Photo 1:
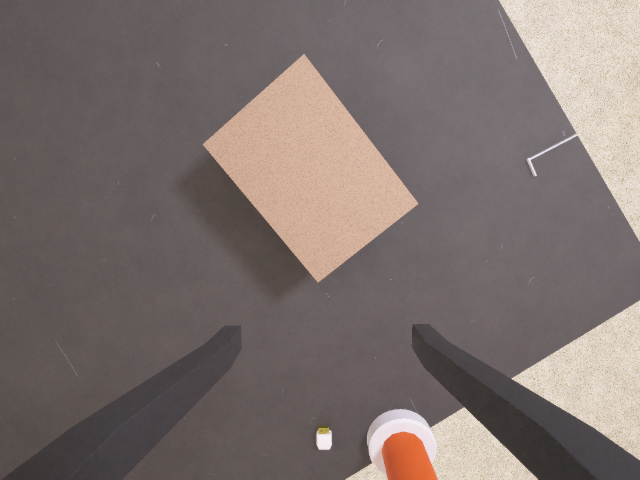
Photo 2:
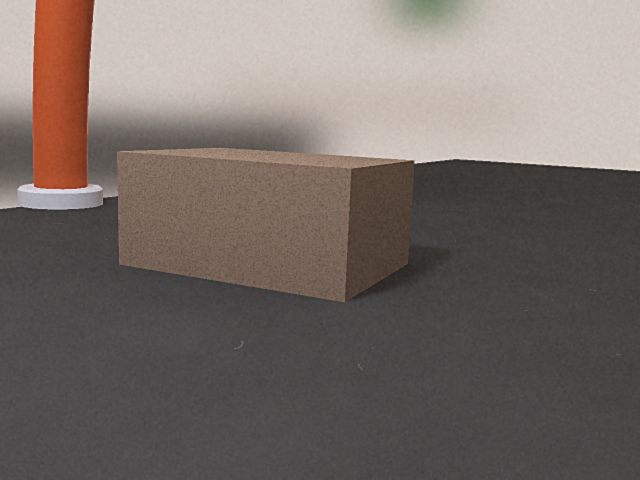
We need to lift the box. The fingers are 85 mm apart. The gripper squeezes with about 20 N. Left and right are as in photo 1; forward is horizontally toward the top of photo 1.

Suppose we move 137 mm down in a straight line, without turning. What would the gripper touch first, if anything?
Nothing
